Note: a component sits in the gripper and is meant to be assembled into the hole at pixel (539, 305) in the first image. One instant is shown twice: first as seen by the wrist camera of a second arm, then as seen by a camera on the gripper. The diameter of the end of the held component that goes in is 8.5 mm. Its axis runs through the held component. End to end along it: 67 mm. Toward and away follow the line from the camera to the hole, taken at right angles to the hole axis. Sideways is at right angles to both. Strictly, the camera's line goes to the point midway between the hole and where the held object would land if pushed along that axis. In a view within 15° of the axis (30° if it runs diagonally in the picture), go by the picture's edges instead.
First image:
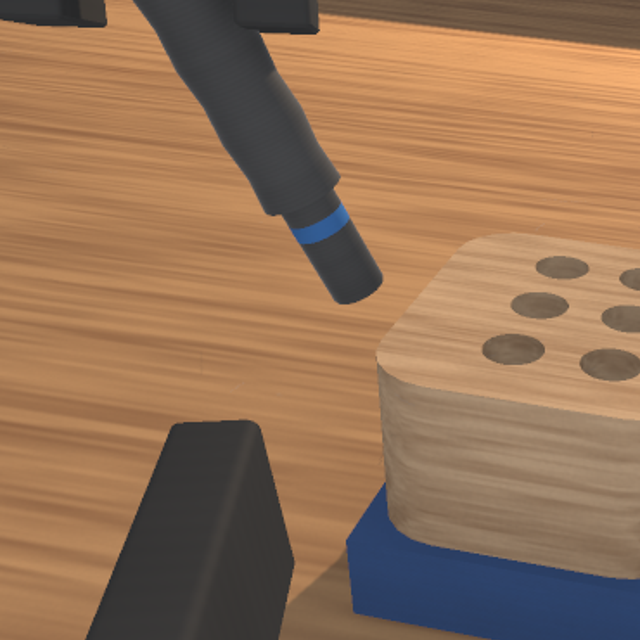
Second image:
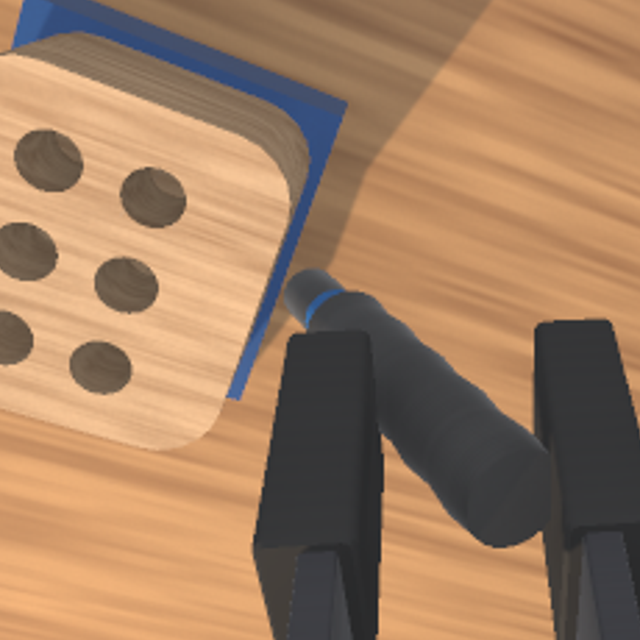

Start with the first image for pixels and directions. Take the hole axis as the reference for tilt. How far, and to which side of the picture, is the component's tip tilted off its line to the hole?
24° to the right
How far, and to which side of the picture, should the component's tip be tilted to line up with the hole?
24° to the left
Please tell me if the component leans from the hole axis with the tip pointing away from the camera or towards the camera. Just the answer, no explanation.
away
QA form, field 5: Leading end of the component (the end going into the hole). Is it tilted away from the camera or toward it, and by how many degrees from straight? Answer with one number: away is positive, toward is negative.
2°
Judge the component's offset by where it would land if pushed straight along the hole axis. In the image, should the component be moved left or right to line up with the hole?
Right
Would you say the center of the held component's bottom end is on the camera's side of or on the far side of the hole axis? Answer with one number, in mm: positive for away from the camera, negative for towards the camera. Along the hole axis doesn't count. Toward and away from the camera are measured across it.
0
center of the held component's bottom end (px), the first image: [359, 289]
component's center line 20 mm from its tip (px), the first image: [293, 178]
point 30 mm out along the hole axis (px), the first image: [543, 125]
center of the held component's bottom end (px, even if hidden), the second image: [309, 293]
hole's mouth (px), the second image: [126, 285]
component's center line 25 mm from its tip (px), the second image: [367, 350]
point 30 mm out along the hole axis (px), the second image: [60, 368]
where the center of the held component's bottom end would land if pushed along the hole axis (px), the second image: [312, 285]
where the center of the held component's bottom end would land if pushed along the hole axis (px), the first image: [361, 309]
